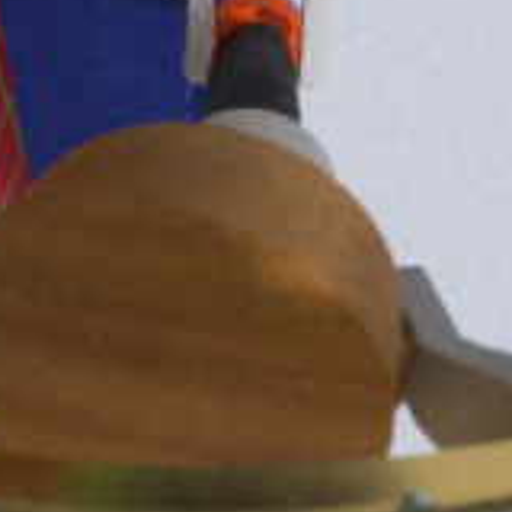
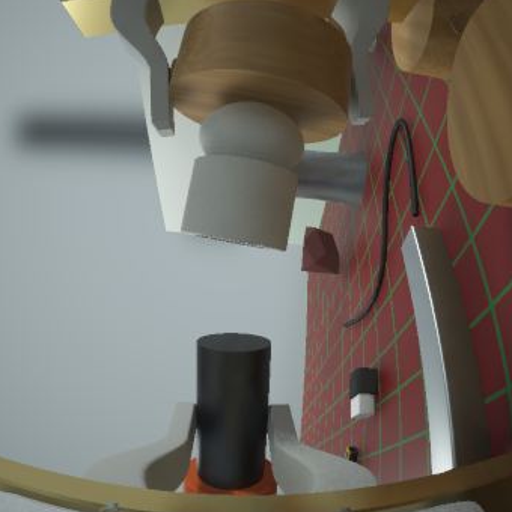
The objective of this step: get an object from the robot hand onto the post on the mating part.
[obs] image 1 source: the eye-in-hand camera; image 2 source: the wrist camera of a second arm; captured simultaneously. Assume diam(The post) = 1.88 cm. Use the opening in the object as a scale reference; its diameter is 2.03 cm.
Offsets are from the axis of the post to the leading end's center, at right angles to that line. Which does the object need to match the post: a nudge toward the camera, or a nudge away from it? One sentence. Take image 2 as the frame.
It needs a nudge toward the camera.

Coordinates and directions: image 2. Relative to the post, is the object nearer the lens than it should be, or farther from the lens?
Farther

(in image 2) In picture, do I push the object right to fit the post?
Yes

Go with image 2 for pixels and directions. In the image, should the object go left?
No

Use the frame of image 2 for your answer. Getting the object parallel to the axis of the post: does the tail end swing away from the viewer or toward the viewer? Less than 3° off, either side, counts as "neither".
neither

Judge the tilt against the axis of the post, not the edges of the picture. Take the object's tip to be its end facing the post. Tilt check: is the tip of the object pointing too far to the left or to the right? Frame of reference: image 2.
left

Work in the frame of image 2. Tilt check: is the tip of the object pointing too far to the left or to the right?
left
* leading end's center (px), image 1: (251, 187)
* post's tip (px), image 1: (250, 118)
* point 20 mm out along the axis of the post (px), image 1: (248, 159)
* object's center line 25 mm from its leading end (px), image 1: (215, 265)
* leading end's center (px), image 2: (232, 242)
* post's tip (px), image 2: (234, 341)
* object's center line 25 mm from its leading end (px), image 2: (250, 148)
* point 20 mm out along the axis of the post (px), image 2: (235, 263)
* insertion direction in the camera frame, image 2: [-0.02, 1.00, -0.09]
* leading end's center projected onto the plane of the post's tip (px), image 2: (230, 338)
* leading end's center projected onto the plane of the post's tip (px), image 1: (254, 131)

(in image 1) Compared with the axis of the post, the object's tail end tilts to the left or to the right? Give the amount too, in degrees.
9.6° left

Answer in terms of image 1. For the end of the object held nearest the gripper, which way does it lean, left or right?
left
